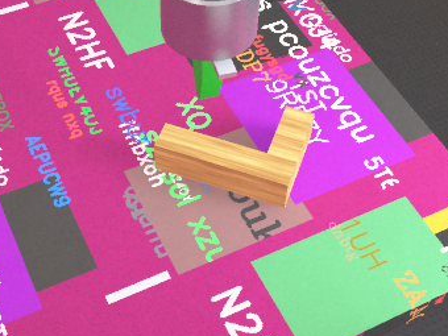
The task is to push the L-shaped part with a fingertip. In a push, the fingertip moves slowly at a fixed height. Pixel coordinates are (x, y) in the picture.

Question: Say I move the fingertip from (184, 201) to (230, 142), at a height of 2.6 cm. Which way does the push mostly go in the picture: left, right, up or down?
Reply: up

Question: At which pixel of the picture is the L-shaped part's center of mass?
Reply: (245, 158)

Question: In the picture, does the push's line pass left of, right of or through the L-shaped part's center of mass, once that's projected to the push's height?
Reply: Left of it

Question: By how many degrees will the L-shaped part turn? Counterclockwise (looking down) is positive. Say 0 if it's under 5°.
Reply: -25
